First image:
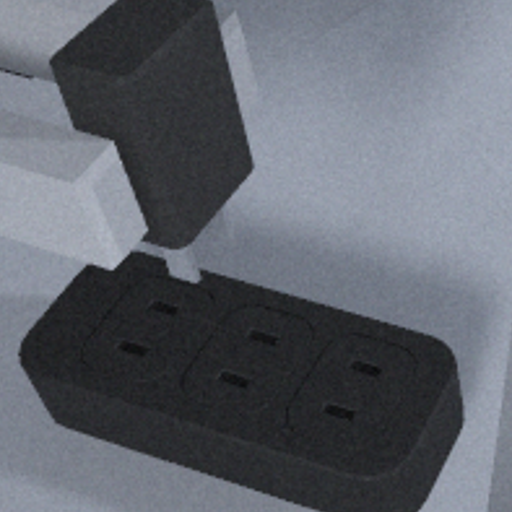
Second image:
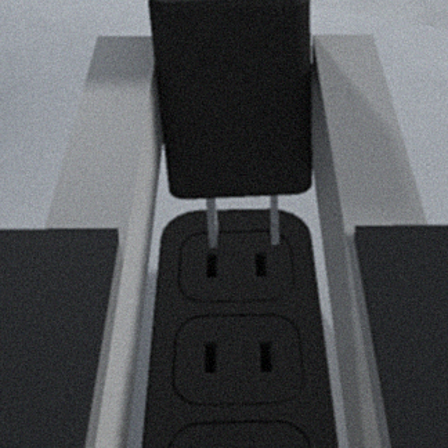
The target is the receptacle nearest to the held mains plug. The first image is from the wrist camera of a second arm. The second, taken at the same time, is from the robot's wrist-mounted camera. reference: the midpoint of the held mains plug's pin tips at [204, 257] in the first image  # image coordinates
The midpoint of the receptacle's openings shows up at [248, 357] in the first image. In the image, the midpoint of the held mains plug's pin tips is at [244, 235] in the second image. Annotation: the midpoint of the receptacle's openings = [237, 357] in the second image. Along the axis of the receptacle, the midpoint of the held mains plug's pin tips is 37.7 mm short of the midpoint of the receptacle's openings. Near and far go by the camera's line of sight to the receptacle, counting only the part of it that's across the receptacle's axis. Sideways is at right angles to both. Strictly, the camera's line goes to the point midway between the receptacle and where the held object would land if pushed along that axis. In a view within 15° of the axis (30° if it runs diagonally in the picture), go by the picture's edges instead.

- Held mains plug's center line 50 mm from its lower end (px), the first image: [147, 73]
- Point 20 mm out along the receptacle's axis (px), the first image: [229, 304]
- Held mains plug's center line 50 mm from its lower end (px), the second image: [231, 29]
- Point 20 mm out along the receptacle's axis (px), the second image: [237, 294]
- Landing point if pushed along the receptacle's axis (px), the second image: [244, 359]
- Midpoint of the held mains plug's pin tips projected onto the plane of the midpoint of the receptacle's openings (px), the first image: [242, 361]

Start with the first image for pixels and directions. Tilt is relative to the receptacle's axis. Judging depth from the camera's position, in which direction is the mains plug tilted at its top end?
Away from the camera's position
